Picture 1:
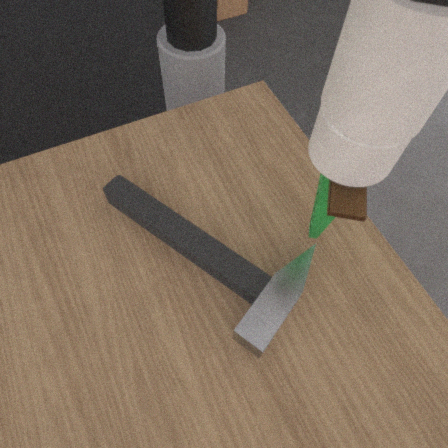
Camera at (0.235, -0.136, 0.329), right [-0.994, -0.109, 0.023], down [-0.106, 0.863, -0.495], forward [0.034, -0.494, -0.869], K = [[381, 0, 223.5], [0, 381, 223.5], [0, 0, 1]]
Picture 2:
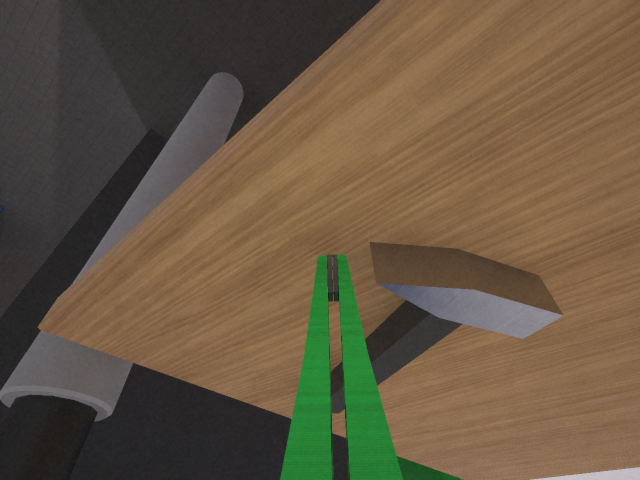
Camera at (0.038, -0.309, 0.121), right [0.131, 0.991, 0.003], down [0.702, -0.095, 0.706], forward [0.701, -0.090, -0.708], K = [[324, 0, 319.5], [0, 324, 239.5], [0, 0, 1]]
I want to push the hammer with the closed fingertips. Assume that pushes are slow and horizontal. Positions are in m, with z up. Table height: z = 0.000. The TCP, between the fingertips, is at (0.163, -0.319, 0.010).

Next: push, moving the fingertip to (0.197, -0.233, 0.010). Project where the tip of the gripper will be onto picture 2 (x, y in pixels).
(489, 285)

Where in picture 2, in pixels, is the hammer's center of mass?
(460, 300)

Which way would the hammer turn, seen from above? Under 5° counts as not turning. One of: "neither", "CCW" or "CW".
CW

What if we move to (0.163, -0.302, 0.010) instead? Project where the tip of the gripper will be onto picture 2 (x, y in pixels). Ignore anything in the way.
(364, 256)

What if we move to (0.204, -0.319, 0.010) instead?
(339, 304)

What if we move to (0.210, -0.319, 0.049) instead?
(343, 372)

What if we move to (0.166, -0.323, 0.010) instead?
(326, 264)
